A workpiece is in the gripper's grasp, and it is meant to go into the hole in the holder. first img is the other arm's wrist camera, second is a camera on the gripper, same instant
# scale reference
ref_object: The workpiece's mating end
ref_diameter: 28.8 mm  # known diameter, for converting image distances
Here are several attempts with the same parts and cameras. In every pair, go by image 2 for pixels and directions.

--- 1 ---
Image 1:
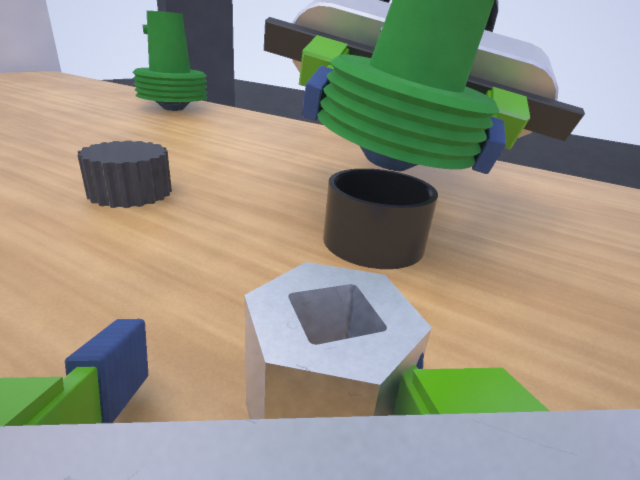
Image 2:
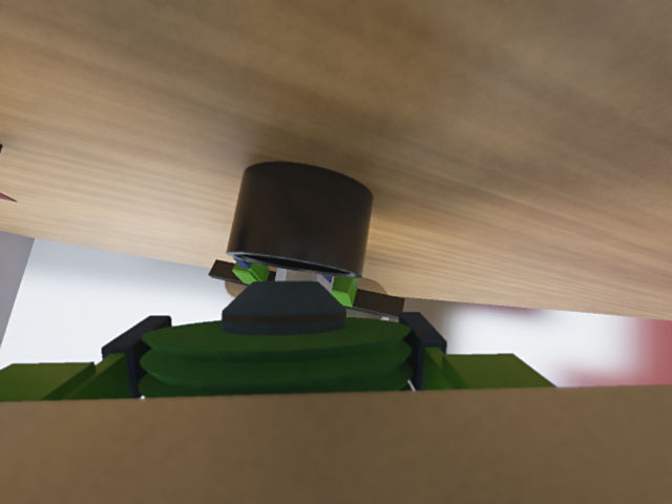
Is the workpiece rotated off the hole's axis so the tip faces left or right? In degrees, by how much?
Left, 10 degrees

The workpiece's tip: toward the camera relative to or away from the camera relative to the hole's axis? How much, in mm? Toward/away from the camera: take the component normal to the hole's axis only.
Toward, 12 mm

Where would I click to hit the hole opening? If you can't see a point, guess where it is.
(295, 266)

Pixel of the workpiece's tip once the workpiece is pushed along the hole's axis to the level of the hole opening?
(289, 261)

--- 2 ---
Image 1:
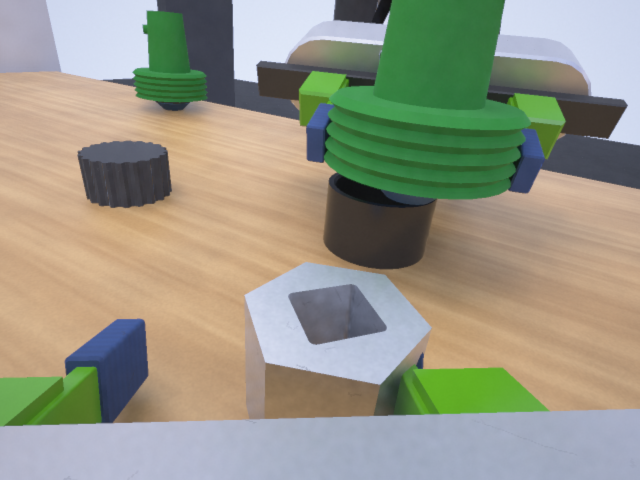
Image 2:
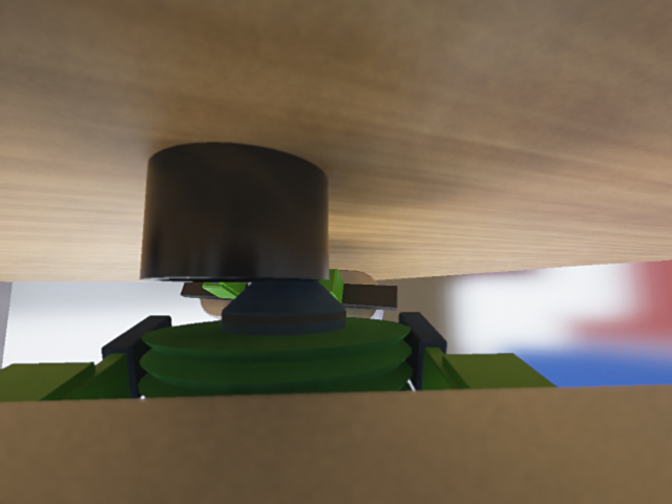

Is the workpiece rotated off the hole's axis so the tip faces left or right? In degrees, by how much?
0 degrees

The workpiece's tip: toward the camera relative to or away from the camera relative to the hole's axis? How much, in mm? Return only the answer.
Away, 5 mm

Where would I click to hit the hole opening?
(242, 280)

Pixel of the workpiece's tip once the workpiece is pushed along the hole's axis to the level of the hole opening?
(286, 281)

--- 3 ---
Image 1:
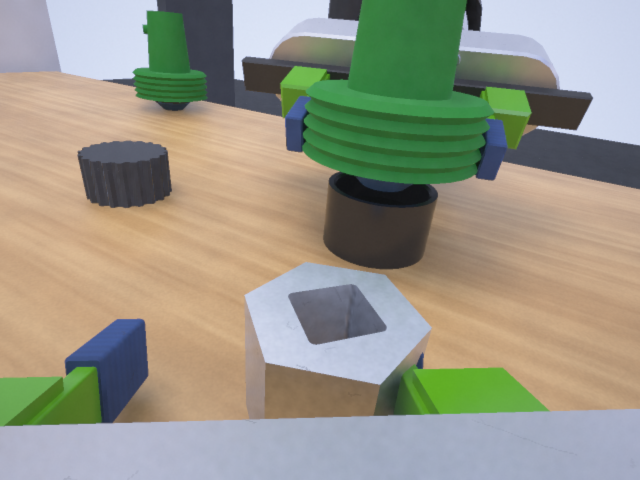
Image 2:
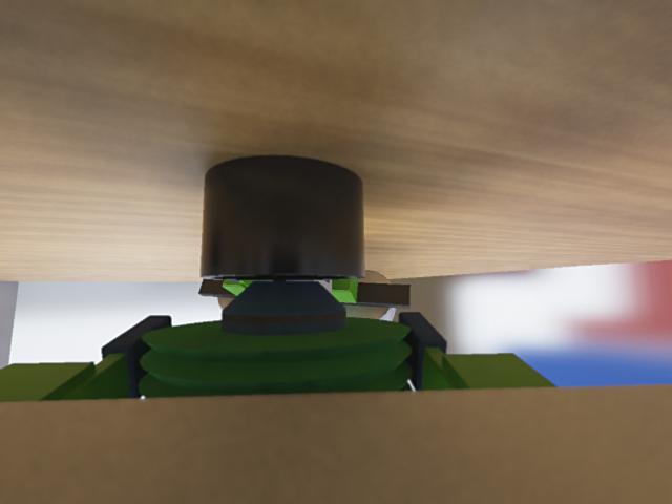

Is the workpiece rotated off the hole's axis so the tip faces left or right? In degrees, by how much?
0 degrees

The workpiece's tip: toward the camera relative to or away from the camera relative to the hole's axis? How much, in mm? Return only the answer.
0 mm

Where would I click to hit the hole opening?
(286, 278)

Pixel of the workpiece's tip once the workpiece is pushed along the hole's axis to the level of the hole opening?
(286, 278)

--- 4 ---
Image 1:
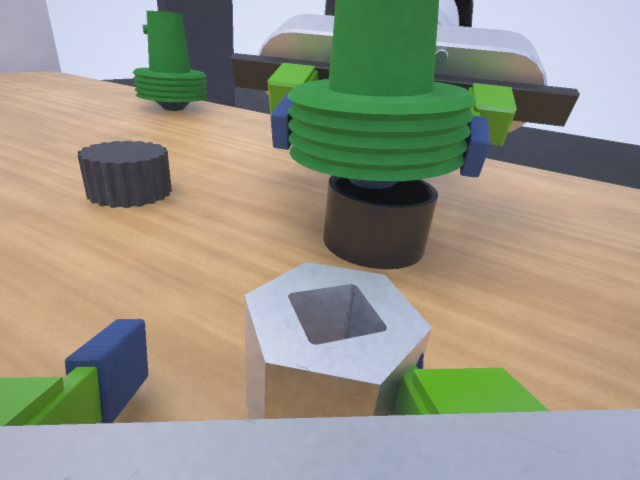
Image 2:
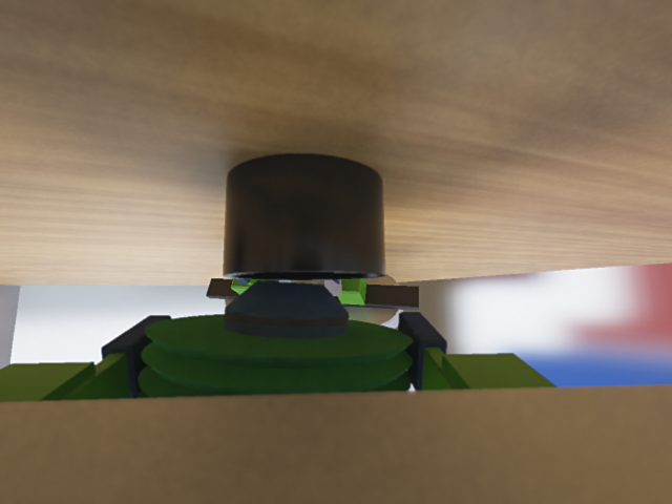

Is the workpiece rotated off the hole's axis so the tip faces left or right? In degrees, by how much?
Right, 4 degrees

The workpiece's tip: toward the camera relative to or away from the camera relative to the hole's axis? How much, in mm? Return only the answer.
0 mm

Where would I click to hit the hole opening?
(306, 276)

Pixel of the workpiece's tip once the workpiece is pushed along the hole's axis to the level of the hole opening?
(290, 277)

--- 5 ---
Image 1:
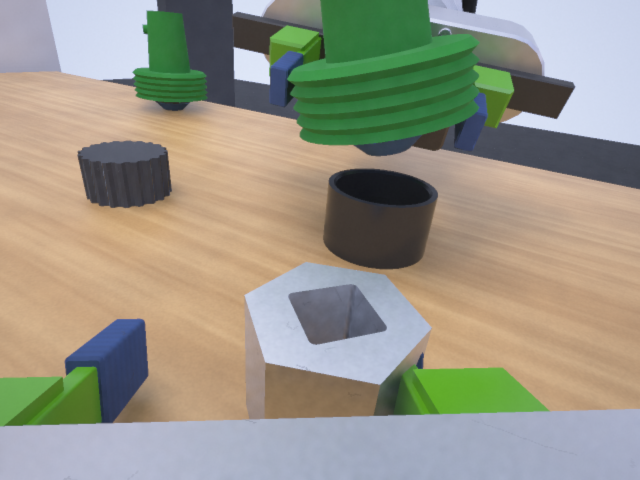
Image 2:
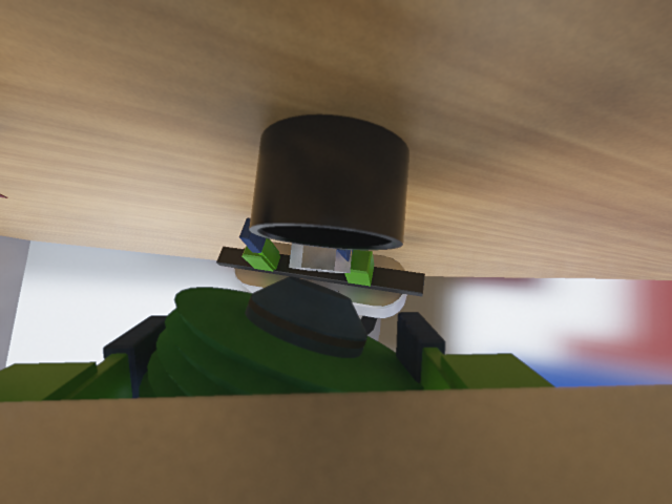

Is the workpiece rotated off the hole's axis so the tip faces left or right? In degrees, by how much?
Right, 15 degrees

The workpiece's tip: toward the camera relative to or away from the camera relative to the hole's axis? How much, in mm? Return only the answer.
Toward, 4 mm

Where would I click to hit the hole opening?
(326, 239)

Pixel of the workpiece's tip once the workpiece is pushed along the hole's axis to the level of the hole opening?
(325, 237)

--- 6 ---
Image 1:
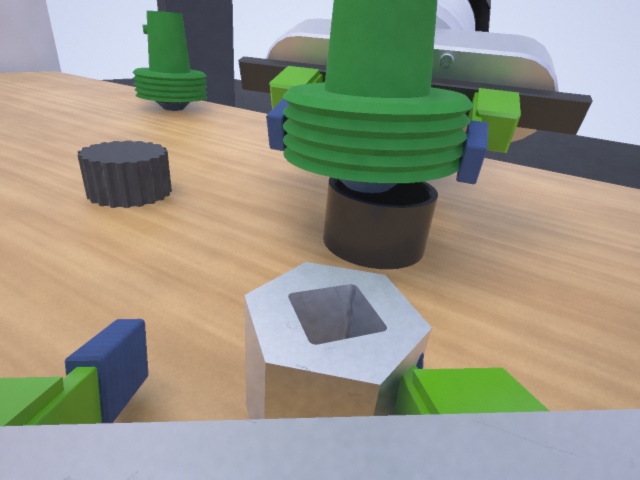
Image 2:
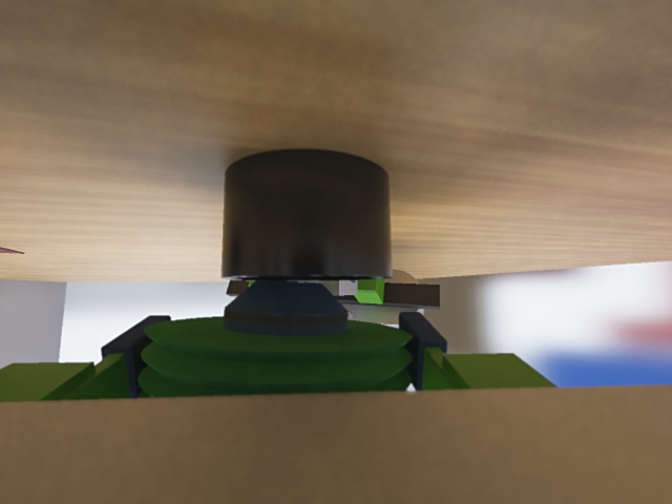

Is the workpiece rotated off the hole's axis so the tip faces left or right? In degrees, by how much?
Right, 3 degrees

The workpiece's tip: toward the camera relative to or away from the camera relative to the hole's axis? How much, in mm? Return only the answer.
Away, 4 mm

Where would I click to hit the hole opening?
(308, 278)

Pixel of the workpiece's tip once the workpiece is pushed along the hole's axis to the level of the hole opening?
(289, 279)
